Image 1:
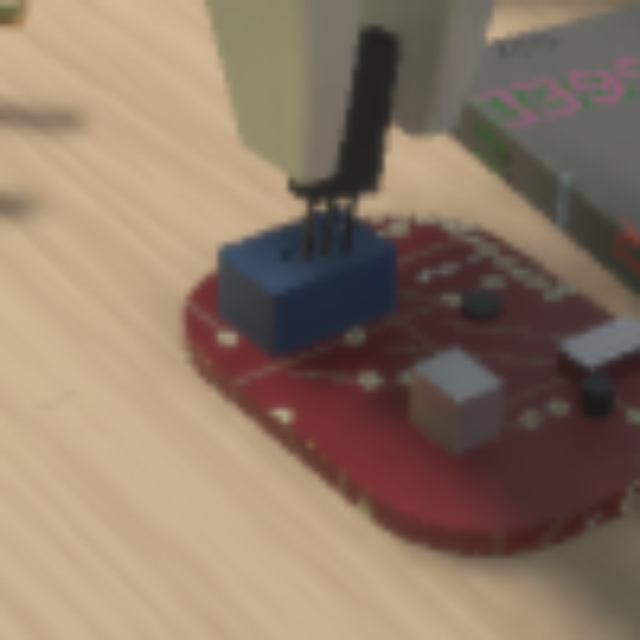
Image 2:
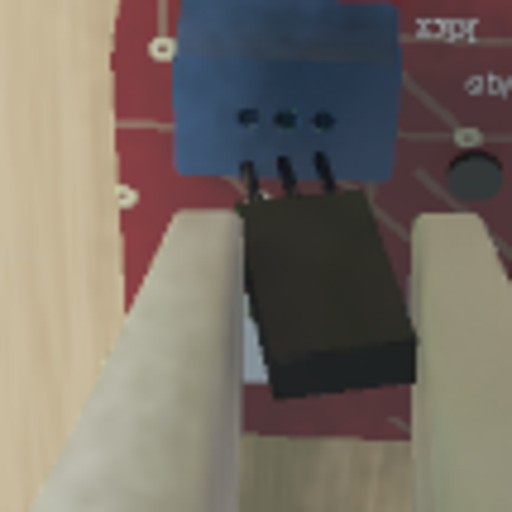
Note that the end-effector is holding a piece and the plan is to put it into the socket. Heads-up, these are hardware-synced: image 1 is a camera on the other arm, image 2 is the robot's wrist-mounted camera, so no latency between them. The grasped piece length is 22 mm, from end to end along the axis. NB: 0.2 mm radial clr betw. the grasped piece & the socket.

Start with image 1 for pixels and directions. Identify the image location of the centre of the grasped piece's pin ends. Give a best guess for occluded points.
(324, 255)
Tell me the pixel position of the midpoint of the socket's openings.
(307, 248)
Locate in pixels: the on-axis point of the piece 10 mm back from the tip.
(338, 158)
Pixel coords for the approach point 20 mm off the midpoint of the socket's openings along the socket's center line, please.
(310, 65)
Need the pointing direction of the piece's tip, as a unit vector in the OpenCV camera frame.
[-0.09, 0.95, 0.30]
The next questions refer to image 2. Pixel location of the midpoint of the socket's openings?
(285, 120)
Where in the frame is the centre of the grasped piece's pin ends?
(282, 161)
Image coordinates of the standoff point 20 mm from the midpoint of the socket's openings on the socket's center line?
(278, 323)
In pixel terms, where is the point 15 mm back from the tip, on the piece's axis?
(323, 295)
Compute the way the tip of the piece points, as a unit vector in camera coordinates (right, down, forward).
[-0.19, -0.63, 0.75]
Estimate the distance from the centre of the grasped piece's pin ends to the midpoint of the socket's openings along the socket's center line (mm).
0.7
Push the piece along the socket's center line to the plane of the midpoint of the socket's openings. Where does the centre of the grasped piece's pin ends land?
(283, 155)
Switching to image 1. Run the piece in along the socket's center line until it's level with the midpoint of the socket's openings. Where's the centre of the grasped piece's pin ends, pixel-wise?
(324, 262)
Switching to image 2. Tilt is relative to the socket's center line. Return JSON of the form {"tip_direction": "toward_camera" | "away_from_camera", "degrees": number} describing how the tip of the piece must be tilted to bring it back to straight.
{"tip_direction": "toward_camera", "degrees": 4}
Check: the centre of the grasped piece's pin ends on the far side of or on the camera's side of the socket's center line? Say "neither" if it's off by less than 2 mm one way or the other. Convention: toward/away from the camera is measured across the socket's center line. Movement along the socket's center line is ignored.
Far side
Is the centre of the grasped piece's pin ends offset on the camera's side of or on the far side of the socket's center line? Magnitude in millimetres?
3.0 mm to the far side
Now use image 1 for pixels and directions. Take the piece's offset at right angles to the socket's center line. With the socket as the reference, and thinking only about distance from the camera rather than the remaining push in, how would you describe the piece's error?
Closer to the camera than the target
